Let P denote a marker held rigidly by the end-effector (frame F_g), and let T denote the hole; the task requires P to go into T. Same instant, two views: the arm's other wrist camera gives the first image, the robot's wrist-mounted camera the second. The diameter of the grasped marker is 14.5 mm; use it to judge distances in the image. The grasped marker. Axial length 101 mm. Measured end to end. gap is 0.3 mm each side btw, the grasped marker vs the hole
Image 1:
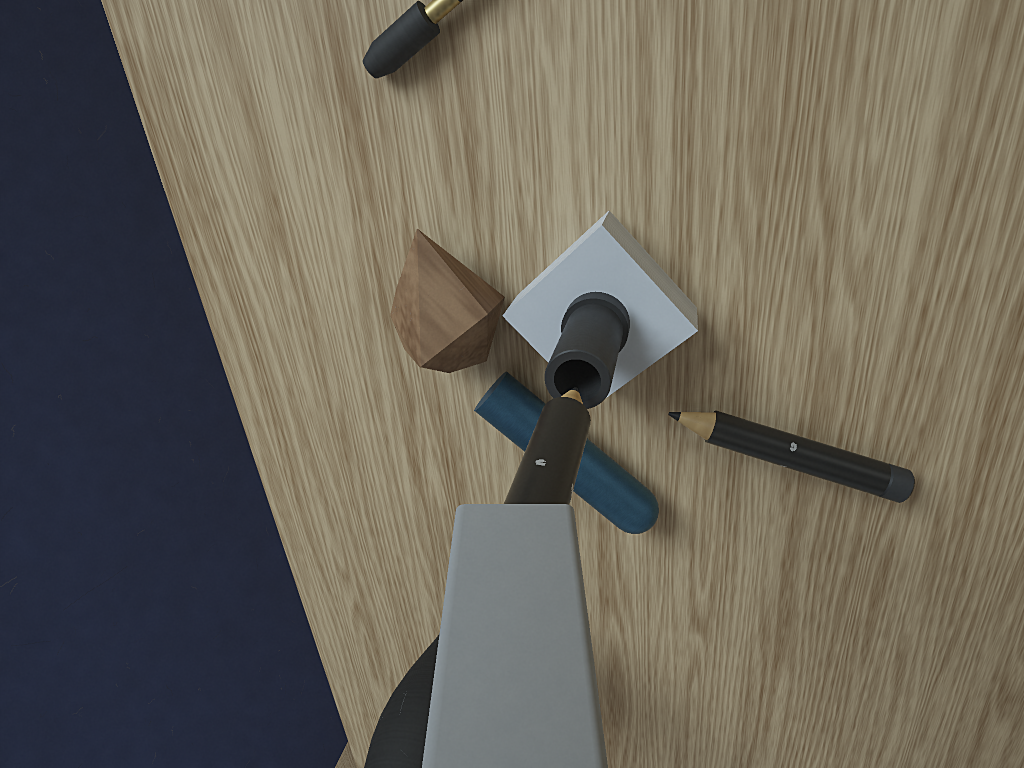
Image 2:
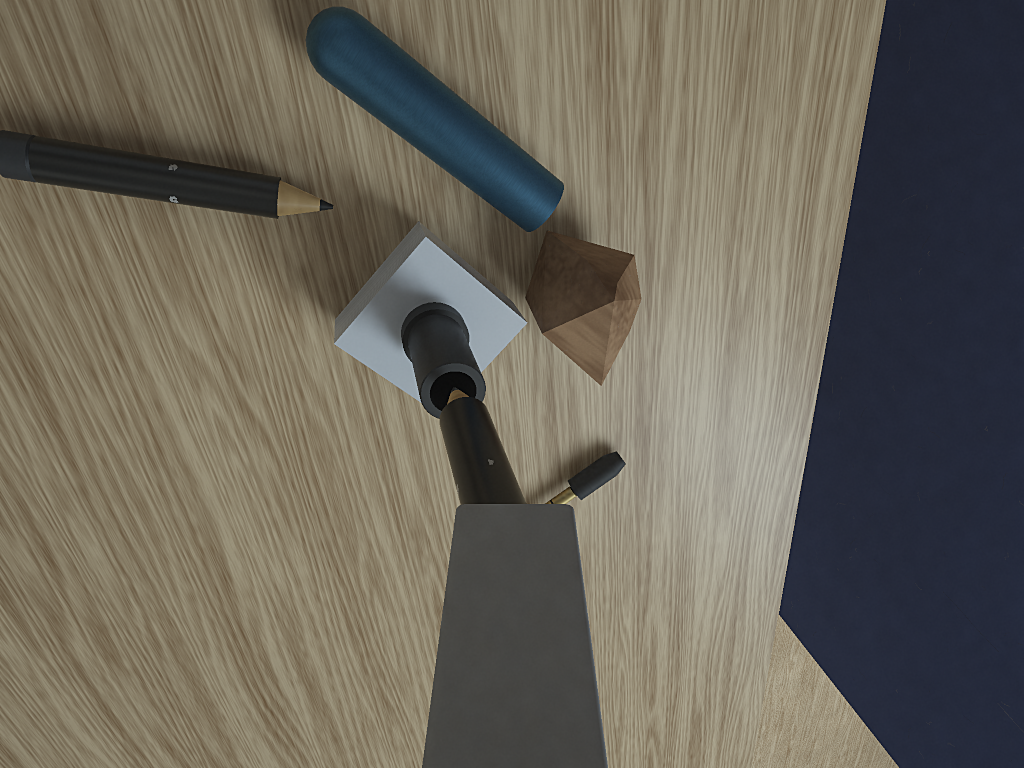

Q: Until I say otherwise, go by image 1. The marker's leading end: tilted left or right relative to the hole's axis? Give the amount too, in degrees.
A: 0°
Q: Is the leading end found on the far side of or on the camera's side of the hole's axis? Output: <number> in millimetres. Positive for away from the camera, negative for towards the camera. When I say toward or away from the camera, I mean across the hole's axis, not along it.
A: 2.0
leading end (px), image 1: (575, 389)
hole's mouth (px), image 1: (577, 380)
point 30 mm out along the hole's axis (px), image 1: (560, 430)
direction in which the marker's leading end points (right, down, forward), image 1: [0.24, -0.45, 0.86]
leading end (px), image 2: (454, 389)
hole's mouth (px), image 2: (453, 392)
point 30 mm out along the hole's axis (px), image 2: (470, 443)
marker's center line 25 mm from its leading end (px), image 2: (468, 430)
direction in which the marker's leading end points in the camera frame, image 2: [-0.24, -0.45, 0.86]
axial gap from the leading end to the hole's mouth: 1.8 mm
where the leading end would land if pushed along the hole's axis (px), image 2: (453, 386)
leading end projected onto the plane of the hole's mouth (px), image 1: (576, 386)
